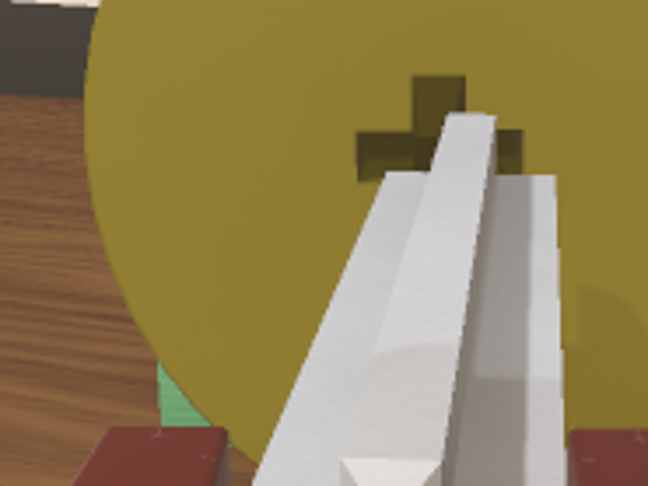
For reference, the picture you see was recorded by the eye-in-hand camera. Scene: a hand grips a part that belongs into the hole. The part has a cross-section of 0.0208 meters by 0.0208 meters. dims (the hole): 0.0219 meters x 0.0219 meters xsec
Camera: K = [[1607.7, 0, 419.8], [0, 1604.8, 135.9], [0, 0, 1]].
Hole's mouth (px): (439, 156)
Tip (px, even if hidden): (471, 194)
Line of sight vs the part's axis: 13.7°
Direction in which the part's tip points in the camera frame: [0.07, -0.20, 0.98]
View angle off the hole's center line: 15.3°
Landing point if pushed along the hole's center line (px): (468, 169)

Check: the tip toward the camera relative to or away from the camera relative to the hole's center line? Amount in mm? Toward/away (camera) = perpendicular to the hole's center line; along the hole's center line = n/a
Away, 2.0 mm

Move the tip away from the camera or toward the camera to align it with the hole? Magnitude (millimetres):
Toward, 2.0 mm

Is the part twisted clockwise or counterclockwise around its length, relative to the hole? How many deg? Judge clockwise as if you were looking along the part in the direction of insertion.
Clockwise, 1.3°

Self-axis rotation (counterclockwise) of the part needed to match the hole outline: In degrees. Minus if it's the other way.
+1.3

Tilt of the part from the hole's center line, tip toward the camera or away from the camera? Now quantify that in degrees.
Away, 3.5°

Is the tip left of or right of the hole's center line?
Right

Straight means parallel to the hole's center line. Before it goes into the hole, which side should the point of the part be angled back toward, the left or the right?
It should be angled back toward the left.
